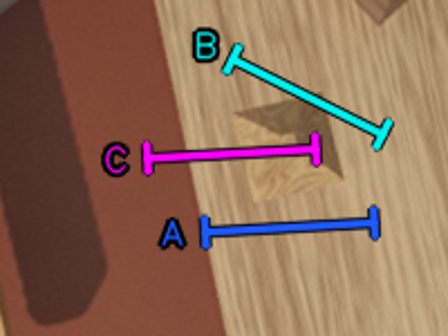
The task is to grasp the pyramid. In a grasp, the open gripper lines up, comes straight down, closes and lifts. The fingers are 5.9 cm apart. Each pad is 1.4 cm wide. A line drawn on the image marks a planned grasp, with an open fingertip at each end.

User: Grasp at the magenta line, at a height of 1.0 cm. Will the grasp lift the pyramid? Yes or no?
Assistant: No
